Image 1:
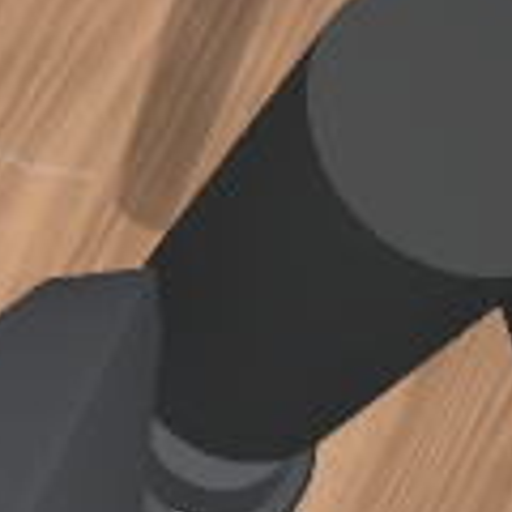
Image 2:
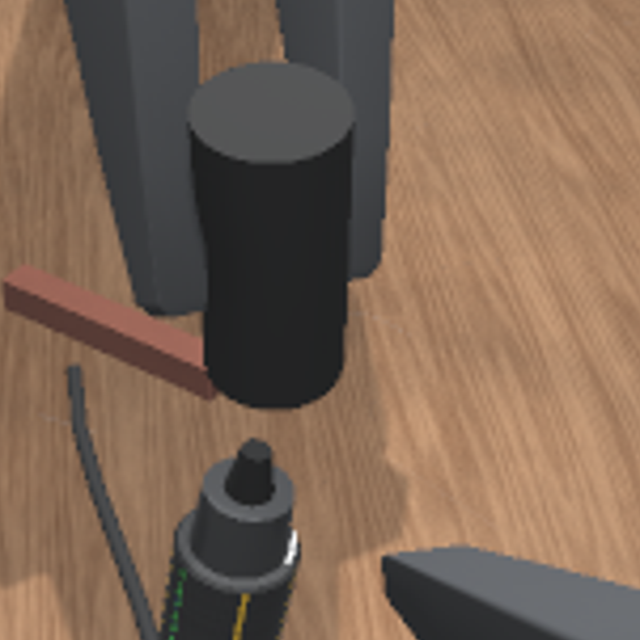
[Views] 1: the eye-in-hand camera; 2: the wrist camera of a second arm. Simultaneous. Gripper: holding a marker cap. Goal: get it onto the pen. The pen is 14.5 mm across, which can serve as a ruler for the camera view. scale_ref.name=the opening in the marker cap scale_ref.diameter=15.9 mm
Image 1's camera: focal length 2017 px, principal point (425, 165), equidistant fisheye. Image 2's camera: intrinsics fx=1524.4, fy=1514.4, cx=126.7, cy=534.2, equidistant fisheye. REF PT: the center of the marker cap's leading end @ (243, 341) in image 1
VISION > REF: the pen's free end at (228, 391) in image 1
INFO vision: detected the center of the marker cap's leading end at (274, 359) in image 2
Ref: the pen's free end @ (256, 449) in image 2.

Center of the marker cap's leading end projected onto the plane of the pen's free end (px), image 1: (227, 393)
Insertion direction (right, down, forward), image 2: [-0.08, 0.69, 0.72]
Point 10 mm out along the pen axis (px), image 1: (238, 360)
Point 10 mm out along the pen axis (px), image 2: (267, 394)

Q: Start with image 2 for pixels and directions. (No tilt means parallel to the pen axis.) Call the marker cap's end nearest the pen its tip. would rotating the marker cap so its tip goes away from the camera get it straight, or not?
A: no

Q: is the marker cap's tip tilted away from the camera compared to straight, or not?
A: yes
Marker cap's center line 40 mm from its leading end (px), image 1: (457, 126)
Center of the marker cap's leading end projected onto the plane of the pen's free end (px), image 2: (256, 448)

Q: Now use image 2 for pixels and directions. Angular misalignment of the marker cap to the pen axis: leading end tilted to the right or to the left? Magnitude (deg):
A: Right, 8°

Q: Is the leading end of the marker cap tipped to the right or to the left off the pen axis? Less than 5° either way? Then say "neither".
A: Right
